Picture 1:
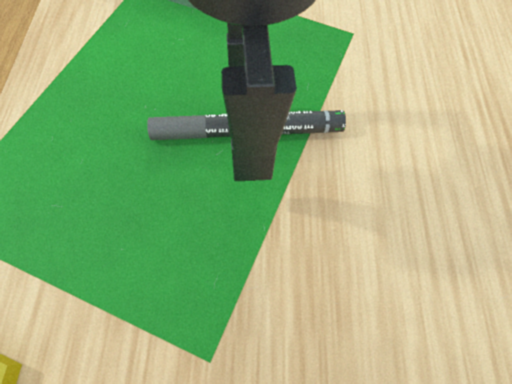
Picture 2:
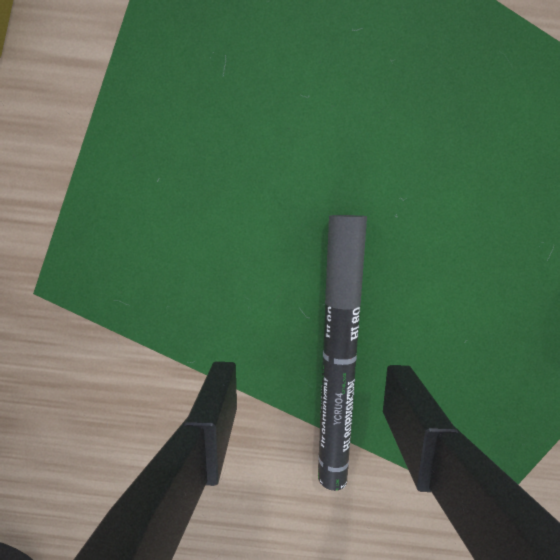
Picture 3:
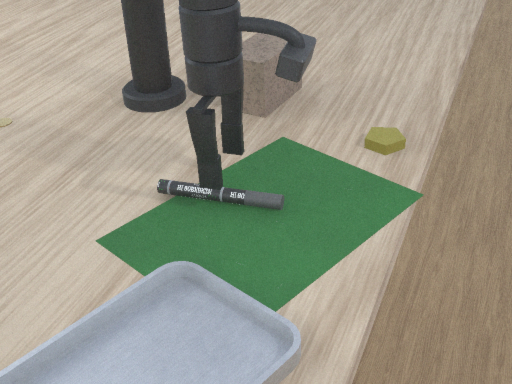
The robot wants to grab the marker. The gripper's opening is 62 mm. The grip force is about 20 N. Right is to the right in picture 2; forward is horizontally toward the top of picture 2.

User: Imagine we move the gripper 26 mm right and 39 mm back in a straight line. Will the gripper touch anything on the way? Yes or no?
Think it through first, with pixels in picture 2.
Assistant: Path of the gripper's tip: [310, 387] to [365, 465]
Height above the table: 31 mm to 31 mm
Nothing is in the way.
Answer: No
